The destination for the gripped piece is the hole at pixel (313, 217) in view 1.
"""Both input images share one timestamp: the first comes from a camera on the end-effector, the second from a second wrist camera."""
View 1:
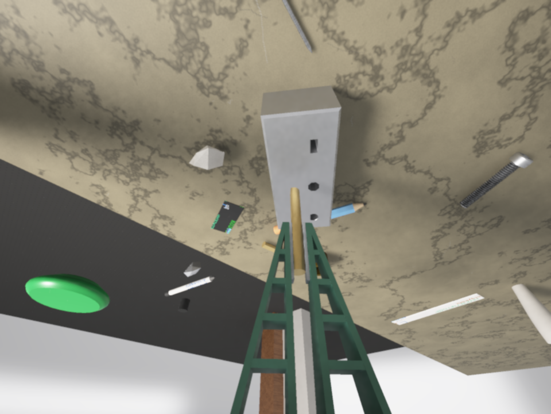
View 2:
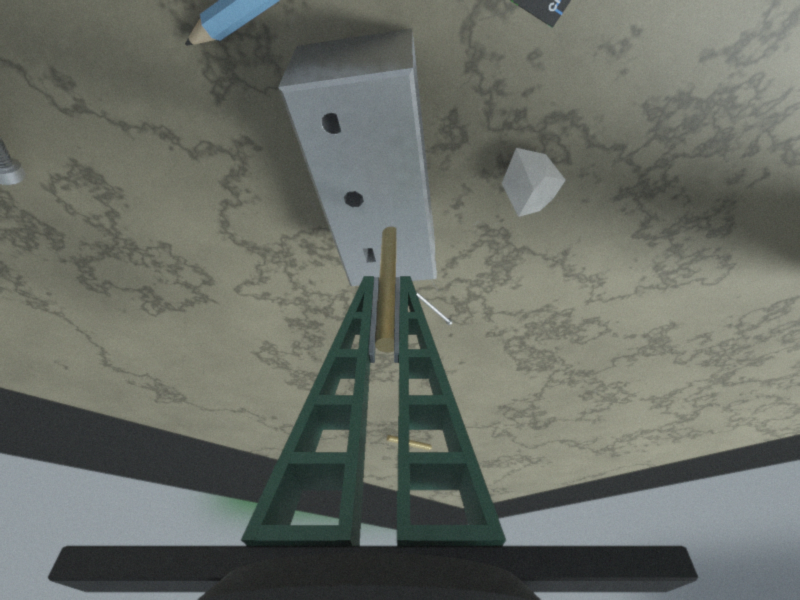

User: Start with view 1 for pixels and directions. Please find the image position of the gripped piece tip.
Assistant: [293, 191]
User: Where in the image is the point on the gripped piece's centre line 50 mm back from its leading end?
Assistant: [297, 264]
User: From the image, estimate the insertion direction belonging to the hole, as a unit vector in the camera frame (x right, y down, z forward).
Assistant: [0.00, -0.71, 0.71]
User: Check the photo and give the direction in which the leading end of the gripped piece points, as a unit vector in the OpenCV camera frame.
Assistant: [0.01, -0.76, 0.65]
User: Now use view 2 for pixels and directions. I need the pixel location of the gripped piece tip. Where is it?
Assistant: [391, 234]
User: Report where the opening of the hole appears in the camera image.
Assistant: [332, 124]
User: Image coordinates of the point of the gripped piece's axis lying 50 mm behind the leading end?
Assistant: [387, 333]
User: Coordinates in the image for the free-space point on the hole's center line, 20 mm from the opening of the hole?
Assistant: [325, 156]
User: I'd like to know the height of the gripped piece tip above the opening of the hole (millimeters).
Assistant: 13.1 mm
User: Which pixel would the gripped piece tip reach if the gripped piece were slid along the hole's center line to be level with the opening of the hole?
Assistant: [392, 212]
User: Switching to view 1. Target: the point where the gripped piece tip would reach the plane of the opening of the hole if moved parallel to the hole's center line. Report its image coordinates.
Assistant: [292, 178]
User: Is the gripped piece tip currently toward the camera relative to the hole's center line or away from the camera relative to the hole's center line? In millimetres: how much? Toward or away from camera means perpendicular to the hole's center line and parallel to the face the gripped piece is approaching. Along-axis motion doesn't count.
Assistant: toward, 41.0 mm
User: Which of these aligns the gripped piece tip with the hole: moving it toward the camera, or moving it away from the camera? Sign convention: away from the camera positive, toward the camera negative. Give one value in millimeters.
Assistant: 41.0
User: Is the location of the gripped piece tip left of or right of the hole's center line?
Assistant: left
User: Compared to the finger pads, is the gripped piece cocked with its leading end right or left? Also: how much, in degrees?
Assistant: 0 degrees
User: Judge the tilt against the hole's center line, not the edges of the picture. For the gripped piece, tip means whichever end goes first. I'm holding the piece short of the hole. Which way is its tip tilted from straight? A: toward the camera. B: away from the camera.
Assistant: A
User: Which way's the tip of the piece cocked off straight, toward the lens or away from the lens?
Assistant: Toward
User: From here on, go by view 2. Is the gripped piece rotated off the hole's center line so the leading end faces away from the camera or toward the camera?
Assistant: away
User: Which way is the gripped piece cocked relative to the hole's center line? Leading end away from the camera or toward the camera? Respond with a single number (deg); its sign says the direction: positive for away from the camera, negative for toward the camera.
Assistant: 4
